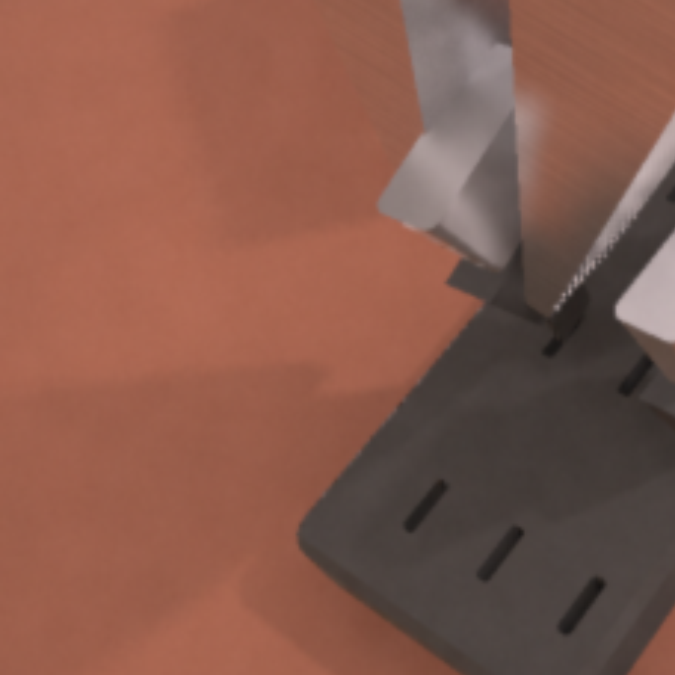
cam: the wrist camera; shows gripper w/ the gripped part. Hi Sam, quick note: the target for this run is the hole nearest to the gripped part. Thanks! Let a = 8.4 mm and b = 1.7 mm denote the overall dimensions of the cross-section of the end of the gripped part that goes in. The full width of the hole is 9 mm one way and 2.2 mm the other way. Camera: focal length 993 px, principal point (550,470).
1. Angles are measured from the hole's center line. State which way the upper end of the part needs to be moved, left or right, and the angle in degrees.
Right, 8 degrees
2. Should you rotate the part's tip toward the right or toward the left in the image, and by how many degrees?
Toward the left, 8°
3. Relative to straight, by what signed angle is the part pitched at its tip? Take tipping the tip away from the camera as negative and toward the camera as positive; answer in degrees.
-6°
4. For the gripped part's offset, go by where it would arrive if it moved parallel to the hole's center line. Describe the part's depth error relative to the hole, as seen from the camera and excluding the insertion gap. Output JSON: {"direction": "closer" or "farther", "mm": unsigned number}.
{"direction": "farther", "mm": 1.5}
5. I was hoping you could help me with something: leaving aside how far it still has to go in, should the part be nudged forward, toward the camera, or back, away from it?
forward
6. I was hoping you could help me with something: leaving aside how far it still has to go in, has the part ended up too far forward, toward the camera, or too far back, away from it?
back
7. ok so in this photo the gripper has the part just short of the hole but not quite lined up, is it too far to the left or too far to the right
too far to the right
